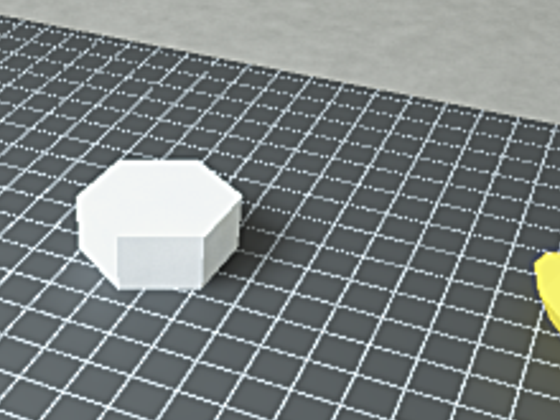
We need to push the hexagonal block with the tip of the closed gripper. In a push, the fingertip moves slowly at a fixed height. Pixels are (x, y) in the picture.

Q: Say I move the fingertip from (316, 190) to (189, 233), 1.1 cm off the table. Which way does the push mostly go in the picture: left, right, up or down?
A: left

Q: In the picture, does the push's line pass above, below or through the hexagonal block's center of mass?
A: Below it

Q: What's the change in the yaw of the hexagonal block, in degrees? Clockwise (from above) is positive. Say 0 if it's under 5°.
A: 33
